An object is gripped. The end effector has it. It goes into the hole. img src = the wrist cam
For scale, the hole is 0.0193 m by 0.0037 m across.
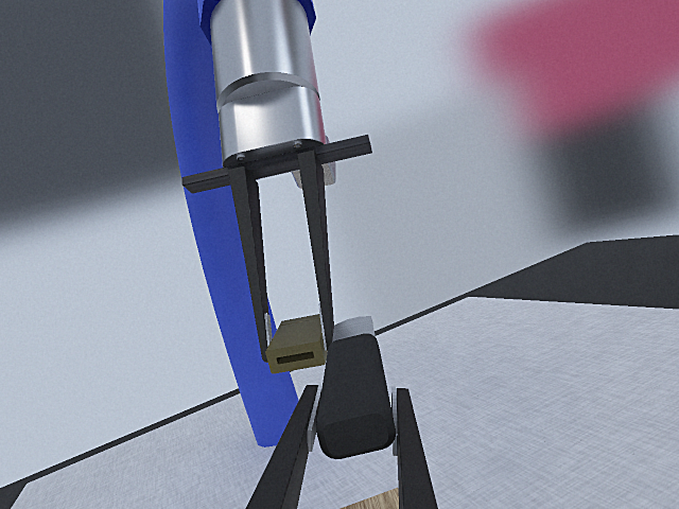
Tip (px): (353, 319)
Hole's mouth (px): (295, 357)
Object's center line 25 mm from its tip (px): (353, 331)
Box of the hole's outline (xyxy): [276, 351, 314, 364]
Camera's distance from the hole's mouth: 27.0 cm
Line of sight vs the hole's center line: 26.7 degrees
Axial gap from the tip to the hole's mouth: 1 mm
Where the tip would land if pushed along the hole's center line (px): (353, 318)
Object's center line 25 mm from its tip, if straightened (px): (350, 339)
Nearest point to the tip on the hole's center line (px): (294, 358)
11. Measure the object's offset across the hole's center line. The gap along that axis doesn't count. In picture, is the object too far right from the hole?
Yes
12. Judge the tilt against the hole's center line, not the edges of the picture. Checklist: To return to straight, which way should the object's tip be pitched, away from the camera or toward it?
The tip should be pitched 8.7° toward the camera.
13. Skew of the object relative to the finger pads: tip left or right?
Left
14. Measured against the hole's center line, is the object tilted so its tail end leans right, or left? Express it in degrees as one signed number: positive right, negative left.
1.3
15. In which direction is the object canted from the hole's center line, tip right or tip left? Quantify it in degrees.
1.3 degrees left
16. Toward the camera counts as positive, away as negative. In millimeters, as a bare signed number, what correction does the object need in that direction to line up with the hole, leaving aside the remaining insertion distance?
-29
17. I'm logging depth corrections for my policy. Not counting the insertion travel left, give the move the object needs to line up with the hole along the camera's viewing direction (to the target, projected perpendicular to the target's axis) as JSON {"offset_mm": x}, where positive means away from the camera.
{"offset_mm": 29}
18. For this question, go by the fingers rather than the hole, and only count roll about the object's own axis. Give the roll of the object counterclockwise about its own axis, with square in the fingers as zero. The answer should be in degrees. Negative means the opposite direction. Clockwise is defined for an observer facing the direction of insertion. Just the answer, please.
14.6
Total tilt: 8.8 degrees
